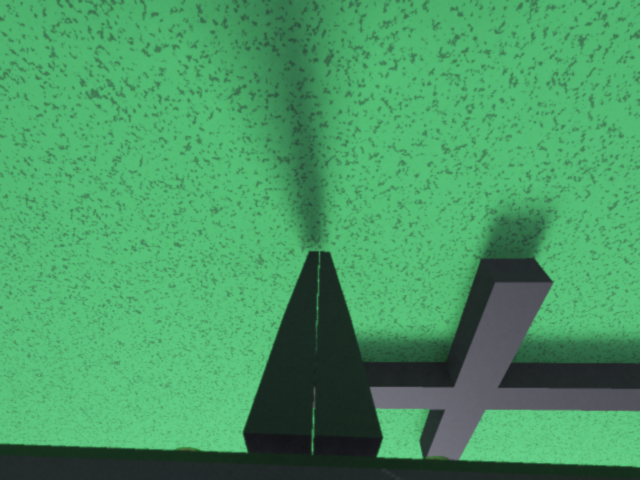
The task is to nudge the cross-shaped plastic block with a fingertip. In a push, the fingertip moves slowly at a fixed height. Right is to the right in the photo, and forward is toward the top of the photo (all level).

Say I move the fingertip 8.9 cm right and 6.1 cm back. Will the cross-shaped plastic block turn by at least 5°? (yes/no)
yes
